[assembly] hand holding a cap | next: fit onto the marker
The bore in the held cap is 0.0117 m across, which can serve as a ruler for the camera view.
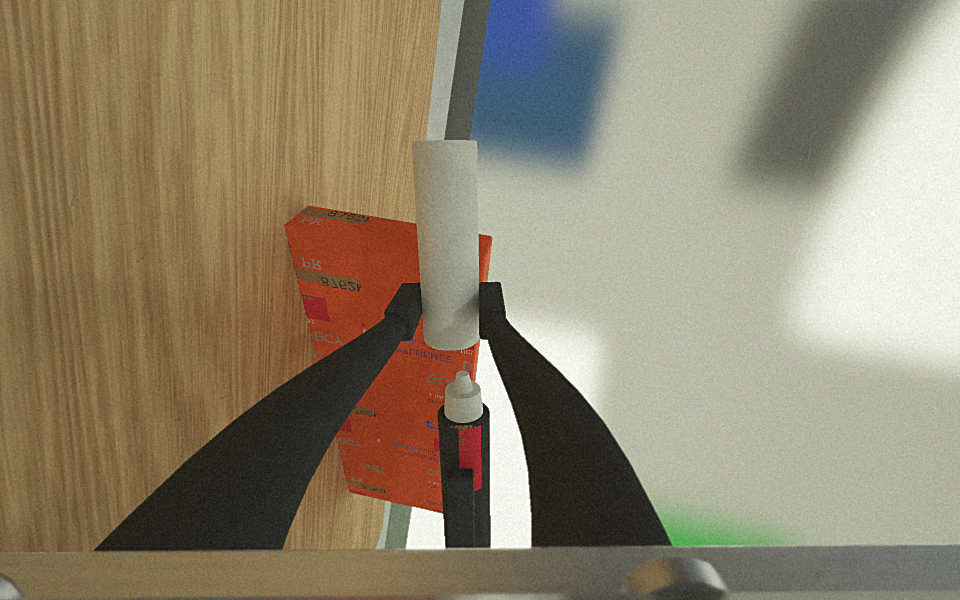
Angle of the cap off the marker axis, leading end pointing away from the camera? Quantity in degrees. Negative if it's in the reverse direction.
0
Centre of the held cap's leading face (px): (452, 338)
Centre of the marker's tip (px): (462, 373)
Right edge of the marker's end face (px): (468, 373)
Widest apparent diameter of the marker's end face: 12 px
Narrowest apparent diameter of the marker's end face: 6 px
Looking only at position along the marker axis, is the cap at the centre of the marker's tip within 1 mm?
No
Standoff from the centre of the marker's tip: 10.7 mm
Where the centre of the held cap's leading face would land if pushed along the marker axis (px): (453, 374)
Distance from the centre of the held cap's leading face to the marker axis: 2.5 mm
